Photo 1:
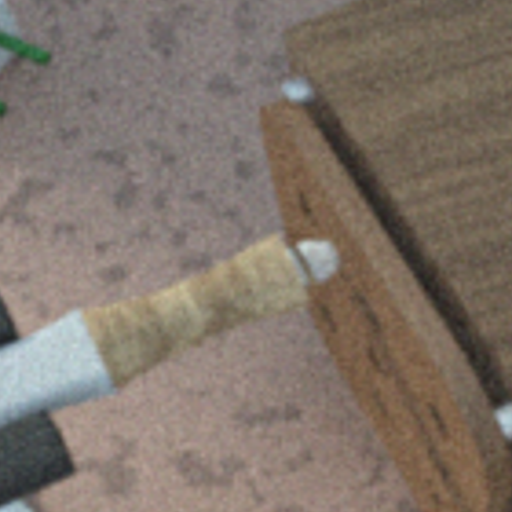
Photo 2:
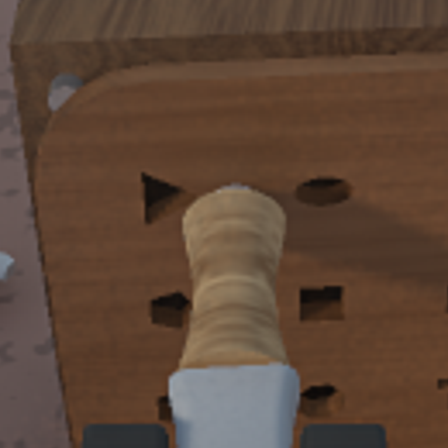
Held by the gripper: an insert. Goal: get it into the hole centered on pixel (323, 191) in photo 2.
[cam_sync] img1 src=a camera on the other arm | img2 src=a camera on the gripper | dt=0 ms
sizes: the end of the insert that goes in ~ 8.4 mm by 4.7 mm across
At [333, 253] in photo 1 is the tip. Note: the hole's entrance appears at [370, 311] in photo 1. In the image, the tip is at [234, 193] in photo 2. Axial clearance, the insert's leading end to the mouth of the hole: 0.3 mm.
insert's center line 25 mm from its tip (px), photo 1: [199, 309]
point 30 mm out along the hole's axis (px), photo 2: [344, 330]
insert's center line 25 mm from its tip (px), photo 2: [234, 299]
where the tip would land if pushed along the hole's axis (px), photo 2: [234, 192]
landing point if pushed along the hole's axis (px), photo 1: [334, 252]
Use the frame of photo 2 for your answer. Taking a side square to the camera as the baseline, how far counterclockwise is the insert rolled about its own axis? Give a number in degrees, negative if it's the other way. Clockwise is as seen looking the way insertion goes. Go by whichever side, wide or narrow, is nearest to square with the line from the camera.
+4
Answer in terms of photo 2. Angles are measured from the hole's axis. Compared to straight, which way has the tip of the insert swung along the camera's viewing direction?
Away from the camera
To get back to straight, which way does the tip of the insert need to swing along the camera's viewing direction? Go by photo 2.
Toward the camera
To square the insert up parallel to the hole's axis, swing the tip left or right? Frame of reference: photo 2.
left
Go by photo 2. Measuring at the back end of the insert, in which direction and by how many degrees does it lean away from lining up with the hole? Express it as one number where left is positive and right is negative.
+2°
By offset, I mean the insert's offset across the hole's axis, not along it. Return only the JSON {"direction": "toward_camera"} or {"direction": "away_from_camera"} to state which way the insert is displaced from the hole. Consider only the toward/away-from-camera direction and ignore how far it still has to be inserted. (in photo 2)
{"direction": "toward_camera"}
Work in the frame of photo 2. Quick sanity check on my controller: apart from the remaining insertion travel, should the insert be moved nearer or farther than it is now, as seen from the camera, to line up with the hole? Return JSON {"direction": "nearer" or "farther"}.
{"direction": "farther"}
